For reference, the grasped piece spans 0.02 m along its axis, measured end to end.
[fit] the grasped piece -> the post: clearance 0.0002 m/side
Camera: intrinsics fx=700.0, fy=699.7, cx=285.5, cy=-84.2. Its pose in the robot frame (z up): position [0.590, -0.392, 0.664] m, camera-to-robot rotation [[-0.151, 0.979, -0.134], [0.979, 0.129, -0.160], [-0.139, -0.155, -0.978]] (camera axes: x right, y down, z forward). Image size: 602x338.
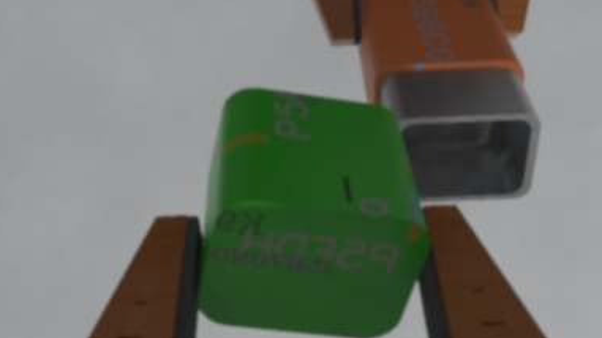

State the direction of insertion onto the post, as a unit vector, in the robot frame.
[-0.56, -0.21, -0.80]

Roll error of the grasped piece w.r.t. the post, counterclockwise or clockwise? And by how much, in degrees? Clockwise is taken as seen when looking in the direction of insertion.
Clockwise, 14 degrees

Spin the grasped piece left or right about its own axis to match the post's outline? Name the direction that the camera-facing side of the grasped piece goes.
Left

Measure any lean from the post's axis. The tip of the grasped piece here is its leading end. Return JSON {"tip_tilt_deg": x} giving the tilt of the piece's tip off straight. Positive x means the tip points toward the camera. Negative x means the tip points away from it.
{"tip_tilt_deg": -2}

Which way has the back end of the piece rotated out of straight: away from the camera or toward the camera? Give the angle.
Toward the camera, 2°

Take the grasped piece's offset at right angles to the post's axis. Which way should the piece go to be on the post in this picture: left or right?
right

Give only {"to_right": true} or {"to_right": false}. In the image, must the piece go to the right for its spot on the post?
{"to_right": true}

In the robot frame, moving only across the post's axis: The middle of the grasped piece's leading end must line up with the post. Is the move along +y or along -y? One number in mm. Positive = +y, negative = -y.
23.6

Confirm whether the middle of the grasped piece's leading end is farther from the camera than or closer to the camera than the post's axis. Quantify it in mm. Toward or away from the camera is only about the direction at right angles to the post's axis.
Closer, 7.7 mm

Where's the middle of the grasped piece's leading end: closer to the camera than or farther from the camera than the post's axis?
Closer

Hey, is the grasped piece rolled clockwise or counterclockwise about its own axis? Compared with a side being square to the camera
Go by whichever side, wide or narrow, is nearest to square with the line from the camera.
Clockwise

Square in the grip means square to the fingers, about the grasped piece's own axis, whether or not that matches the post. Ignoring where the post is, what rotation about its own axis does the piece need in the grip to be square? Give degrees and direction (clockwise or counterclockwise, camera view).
14° counterclockwise

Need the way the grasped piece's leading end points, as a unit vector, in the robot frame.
[-0.52, -0.24, -0.82]

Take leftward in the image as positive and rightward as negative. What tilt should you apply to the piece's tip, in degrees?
-2°

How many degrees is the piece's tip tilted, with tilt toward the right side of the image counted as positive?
-2°
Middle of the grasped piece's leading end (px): [302, 152]
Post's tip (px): [462, 160]
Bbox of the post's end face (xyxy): [388, 112, 543, 204]
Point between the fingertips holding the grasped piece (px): [306, 225]
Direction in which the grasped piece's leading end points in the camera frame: [-0.04, -0.41, 0.91]
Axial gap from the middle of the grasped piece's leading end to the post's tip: 1.2 mm
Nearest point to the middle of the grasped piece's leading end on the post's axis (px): [464, 166]
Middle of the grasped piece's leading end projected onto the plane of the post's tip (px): [301, 145]
